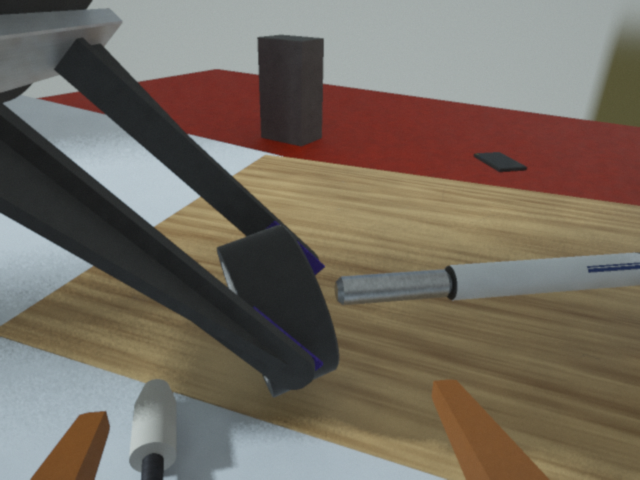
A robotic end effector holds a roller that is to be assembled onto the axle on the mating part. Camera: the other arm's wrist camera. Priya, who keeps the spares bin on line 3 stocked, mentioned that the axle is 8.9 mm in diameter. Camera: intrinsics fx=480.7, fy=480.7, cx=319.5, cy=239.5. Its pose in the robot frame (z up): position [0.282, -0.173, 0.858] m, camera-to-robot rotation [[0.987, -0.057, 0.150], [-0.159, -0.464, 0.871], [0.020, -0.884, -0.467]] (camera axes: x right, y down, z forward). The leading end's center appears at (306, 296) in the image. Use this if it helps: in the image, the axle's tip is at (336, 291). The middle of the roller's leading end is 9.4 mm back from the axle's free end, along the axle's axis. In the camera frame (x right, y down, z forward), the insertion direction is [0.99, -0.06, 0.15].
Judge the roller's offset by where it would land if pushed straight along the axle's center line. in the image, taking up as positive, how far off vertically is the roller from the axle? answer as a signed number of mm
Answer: -1 mm
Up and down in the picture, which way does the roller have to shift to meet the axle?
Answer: Up
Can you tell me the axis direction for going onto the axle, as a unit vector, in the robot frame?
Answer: [1.00, 0.00, 0.00]
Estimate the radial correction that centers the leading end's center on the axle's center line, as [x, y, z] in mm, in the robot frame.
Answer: [0.0, 2.1, -0.4]
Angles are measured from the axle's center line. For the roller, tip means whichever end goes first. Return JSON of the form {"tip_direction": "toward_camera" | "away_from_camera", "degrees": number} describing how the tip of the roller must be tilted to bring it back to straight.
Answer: {"tip_direction": "toward_camera", "degrees": 4.4}
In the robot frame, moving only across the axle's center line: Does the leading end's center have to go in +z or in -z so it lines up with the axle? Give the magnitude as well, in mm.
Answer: 0 mm
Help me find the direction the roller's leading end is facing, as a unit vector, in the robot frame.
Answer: [0.95, 0.23, 0.20]
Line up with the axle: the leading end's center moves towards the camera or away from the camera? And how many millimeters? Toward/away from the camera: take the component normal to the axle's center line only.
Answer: 2 mm away
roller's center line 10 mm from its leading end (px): (275, 308)
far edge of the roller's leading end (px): (294, 298)
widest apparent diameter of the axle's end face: 19 px
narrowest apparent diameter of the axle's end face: 3 px
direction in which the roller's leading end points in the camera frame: [0.91, -0.34, 0.25]
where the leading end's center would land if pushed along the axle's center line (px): (337, 293)
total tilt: 17.8°
